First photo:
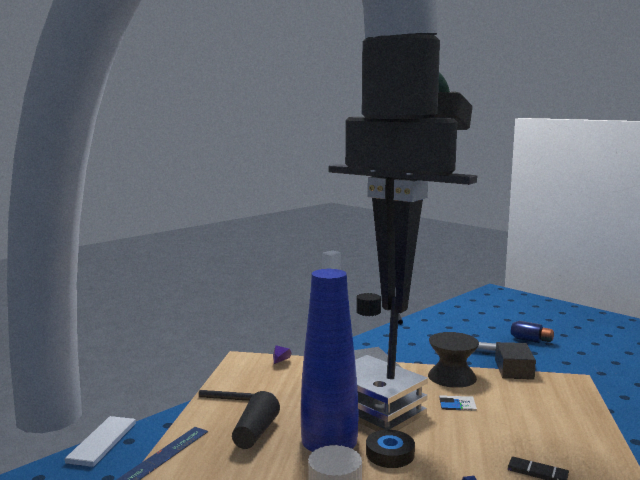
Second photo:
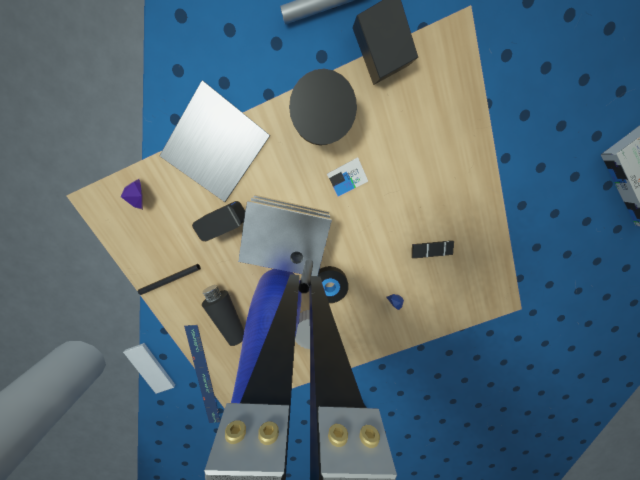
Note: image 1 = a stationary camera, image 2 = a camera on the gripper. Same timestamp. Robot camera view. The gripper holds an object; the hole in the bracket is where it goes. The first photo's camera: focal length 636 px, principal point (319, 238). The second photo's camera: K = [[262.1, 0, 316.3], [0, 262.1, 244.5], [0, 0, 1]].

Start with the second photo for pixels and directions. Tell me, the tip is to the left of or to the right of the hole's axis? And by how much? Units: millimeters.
11.2 mm right

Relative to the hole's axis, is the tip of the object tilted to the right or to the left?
right

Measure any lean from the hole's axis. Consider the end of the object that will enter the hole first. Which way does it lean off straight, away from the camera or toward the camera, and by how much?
Away from the camera, 11°
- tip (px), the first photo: (390, 378)
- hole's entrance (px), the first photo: (379, 384)
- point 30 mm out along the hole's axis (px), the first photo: (380, 352)
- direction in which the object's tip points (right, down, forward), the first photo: [-0.06, 1.00, 0.03]
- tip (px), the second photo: (309, 263)
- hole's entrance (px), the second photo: (296, 257)
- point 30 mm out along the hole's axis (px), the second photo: (295, 272)
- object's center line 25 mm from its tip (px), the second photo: (307, 269)
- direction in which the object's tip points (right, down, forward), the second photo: [0.02, -0.15, 0.99]
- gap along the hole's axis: 8.8 mm
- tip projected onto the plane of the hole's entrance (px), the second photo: (309, 259)
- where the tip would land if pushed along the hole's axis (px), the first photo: (390, 387)

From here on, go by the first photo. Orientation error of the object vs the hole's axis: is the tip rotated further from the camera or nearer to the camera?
nearer

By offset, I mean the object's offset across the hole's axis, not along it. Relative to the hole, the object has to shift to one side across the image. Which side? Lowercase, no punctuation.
left
